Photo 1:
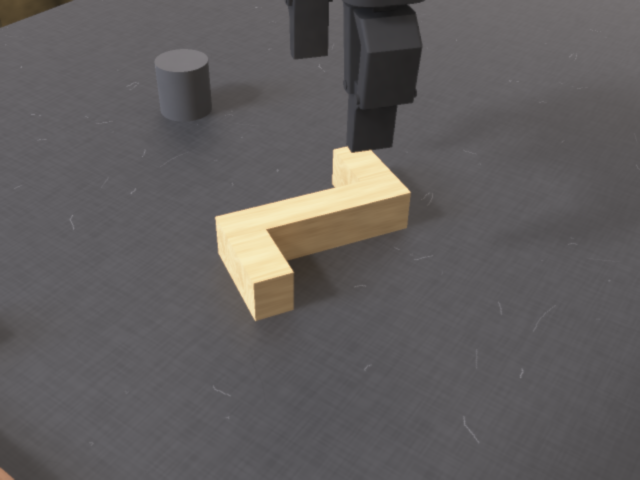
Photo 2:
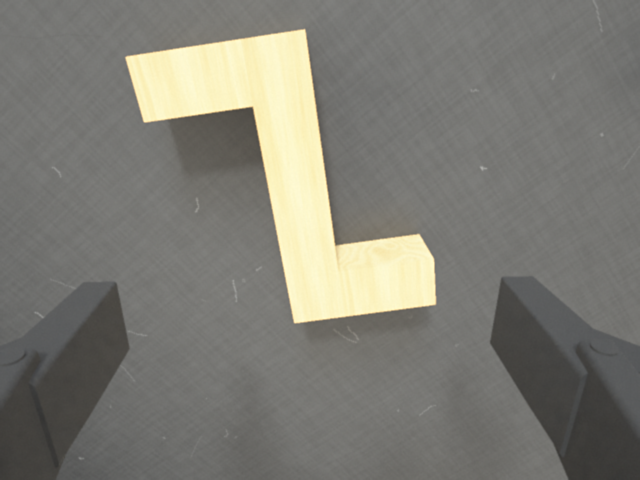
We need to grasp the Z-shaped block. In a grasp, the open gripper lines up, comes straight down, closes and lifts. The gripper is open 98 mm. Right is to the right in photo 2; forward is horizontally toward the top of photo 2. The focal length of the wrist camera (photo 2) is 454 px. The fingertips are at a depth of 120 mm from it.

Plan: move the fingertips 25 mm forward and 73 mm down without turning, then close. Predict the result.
It's held firmly, and lifts cleanly.

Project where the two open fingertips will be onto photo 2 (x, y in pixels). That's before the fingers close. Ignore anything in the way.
(183, 159) and (434, 157)

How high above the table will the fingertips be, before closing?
20 mm

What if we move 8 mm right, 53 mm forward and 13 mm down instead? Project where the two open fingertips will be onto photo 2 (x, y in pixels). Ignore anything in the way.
(138, 98) and (539, 97)

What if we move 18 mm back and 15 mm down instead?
(151, 339) and (468, 334)
